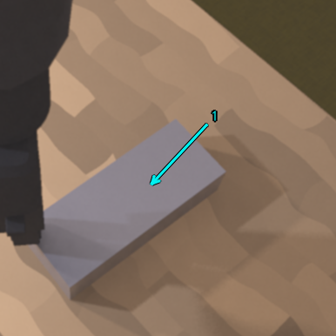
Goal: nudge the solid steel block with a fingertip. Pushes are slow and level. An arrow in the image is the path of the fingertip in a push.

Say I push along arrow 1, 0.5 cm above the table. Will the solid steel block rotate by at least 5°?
No.
